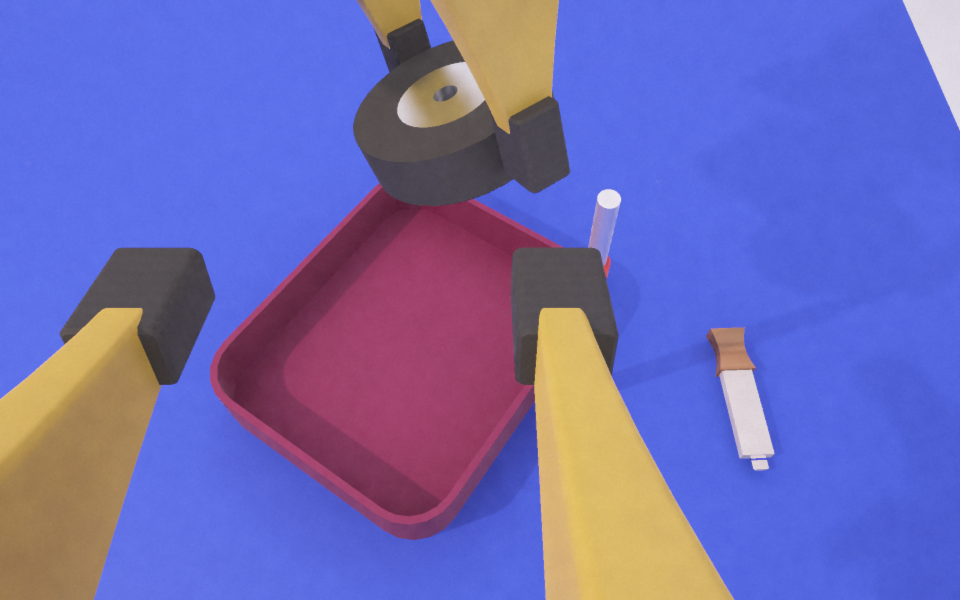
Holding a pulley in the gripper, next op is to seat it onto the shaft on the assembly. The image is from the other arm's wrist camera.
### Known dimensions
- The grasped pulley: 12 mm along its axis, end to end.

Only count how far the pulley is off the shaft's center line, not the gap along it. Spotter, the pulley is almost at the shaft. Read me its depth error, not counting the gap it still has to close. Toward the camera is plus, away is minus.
-8.2 mm
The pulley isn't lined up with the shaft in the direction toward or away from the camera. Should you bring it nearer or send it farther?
Nearer
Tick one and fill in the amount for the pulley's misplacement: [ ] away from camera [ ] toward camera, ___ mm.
Away from camera, 8.2 mm
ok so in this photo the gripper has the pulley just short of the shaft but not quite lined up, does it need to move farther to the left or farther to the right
farther to the right
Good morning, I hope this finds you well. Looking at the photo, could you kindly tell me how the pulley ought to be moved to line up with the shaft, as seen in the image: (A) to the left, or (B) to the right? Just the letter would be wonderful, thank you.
B
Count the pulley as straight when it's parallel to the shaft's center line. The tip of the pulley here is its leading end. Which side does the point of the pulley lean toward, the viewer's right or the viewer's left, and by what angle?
The viewer's right, 17°
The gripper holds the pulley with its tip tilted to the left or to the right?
The tip is tilted to the right.
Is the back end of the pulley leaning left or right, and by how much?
Left, 17°
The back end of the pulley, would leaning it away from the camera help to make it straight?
No
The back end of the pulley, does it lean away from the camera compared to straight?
Yes
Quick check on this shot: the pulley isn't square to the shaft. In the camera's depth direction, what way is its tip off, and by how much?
Toward the camera, 12°
